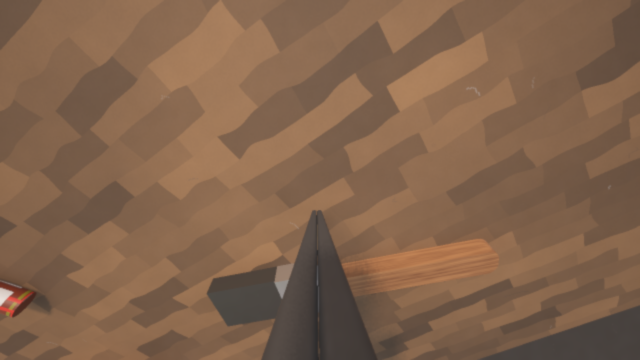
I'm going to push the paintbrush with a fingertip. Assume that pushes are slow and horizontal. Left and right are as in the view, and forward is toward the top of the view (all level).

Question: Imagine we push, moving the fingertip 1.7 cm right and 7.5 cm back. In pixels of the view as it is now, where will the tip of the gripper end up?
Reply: (342, 307)

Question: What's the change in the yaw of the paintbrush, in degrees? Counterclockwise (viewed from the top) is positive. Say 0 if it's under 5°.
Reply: -21
